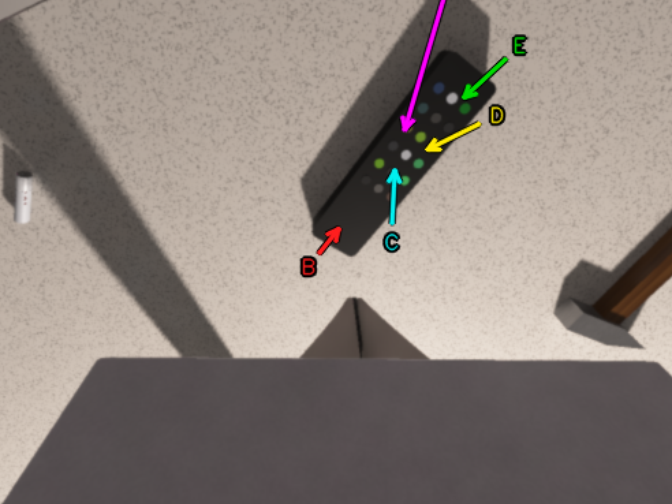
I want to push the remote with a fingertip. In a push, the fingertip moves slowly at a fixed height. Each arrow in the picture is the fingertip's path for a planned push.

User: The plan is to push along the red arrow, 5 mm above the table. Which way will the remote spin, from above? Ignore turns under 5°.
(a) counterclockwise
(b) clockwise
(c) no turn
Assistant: c
